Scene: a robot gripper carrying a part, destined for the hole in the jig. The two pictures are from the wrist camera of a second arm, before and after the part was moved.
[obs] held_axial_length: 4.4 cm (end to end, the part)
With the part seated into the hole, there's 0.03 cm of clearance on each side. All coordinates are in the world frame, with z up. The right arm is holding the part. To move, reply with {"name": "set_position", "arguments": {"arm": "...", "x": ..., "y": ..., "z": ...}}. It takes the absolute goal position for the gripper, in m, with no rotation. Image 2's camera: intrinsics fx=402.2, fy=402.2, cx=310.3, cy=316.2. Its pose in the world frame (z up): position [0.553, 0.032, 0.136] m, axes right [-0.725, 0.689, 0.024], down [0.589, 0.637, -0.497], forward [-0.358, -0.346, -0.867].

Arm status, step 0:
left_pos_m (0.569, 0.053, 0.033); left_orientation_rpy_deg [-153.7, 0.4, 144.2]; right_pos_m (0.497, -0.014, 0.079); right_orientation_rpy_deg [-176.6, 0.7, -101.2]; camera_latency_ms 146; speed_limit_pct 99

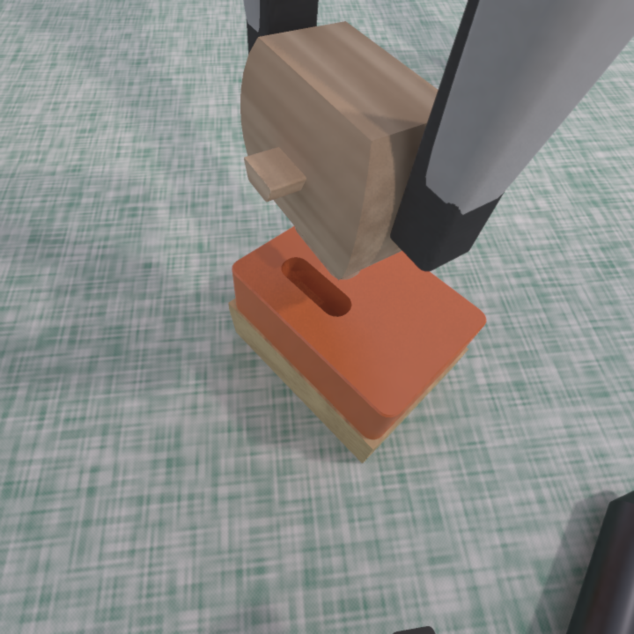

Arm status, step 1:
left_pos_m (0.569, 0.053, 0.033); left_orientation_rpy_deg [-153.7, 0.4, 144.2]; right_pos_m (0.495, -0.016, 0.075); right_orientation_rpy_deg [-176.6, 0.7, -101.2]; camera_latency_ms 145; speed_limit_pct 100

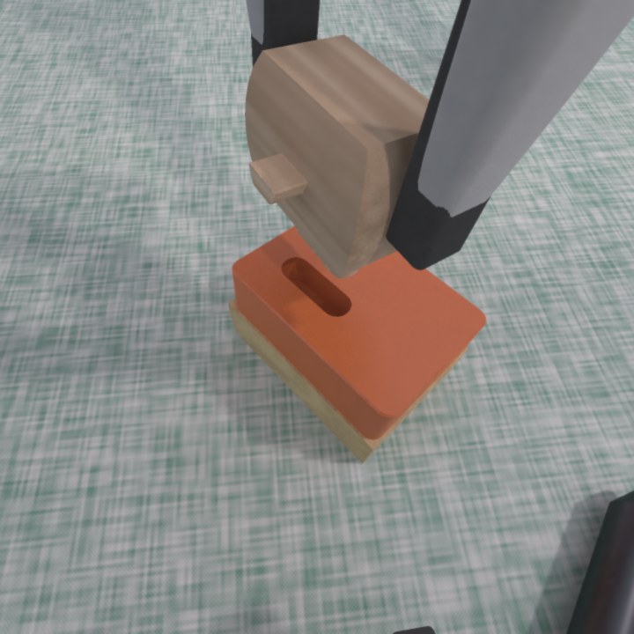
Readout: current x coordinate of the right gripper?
0.495 m
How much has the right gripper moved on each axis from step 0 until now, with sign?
(-0.002, -0.002, -0.004)
